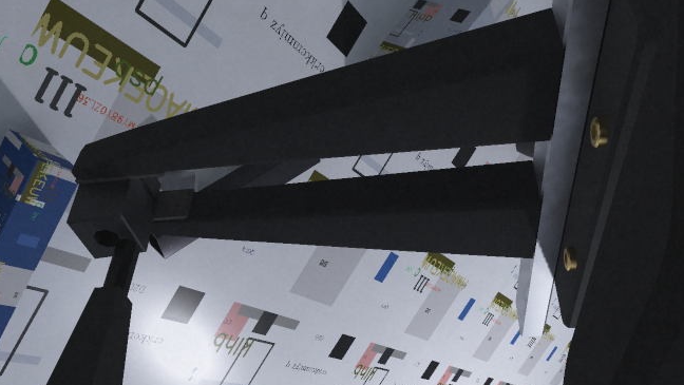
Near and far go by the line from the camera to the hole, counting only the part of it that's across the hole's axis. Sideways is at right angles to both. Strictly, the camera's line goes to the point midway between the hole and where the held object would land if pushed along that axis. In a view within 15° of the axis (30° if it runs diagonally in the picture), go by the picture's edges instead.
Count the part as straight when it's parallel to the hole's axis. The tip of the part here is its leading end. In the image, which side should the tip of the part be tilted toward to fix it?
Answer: Left
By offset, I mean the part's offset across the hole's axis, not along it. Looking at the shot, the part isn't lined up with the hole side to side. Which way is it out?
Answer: Right
